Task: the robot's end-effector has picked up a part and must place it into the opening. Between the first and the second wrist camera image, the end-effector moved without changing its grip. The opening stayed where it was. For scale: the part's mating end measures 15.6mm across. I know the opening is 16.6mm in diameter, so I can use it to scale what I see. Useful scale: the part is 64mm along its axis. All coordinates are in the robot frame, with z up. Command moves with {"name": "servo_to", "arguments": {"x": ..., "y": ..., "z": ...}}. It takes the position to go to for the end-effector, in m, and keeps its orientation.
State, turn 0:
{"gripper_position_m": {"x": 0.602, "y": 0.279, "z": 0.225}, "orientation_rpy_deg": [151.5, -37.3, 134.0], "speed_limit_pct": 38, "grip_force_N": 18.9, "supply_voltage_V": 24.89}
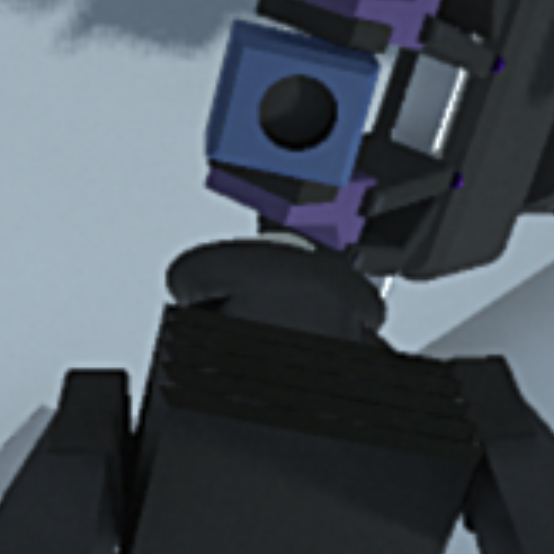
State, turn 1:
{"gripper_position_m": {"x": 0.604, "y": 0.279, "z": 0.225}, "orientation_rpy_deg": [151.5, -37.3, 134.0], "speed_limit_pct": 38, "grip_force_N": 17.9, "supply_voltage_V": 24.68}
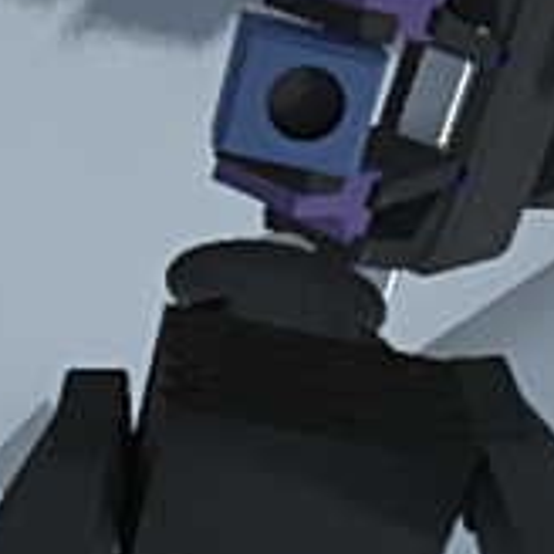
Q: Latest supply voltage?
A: 24.68 V
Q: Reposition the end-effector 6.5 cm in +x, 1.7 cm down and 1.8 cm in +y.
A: {"name": "servo_to", "arguments": {"x": 0.669, "y": 0.297, "z": 0.208}}
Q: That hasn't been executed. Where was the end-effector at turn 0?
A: {"x": 0.602, "y": 0.279, "z": 0.225}
